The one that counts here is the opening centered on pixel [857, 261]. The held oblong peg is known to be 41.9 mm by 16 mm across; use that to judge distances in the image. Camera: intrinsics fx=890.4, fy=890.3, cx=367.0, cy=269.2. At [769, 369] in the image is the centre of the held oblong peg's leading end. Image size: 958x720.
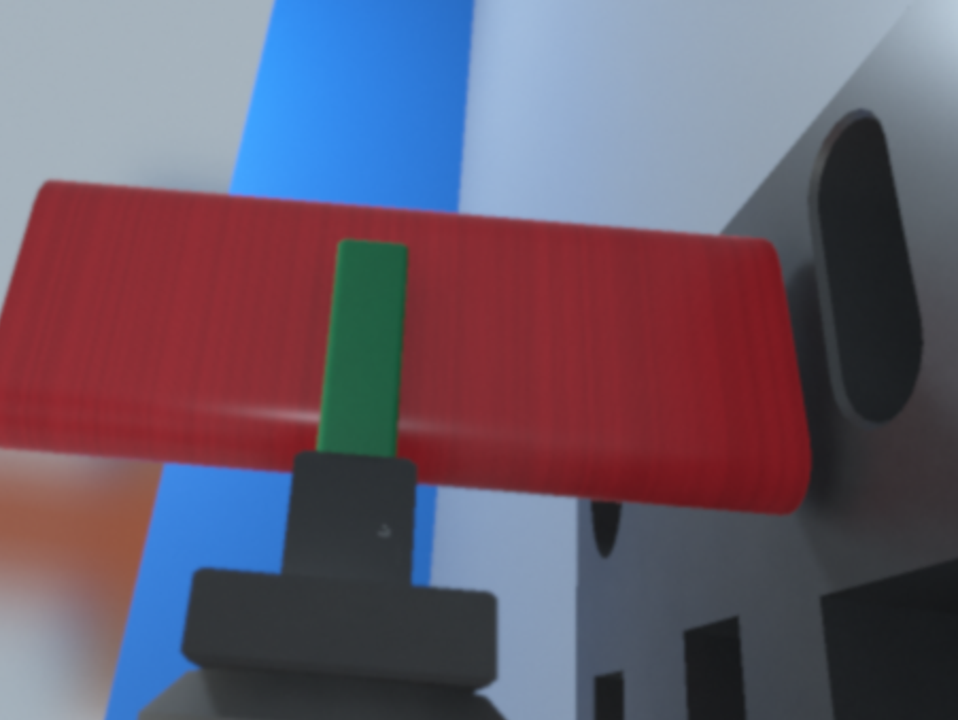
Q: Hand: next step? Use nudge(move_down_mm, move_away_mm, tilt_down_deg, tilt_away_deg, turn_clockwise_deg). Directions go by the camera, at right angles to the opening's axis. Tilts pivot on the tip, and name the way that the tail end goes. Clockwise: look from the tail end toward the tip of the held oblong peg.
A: nudge(-16.7, -11.4, -3, -1, 0)
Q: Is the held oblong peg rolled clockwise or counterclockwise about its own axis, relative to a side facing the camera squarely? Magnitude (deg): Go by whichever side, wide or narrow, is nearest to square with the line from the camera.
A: 24° counterclockwise
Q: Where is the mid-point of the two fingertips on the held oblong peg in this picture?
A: [370, 291]
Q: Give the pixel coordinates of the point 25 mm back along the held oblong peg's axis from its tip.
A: [598, 355]
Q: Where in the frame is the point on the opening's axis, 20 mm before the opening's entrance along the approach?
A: [709, 240]
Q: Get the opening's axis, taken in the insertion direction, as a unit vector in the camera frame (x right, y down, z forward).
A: [0.99, 0.14, 0.01]
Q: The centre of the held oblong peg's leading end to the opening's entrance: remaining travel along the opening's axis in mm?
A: 4.3 mm
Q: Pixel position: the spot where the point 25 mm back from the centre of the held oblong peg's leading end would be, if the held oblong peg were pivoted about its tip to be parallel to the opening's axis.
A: [599, 346]
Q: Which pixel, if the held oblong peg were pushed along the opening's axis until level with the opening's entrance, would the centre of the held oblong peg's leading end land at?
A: [798, 373]
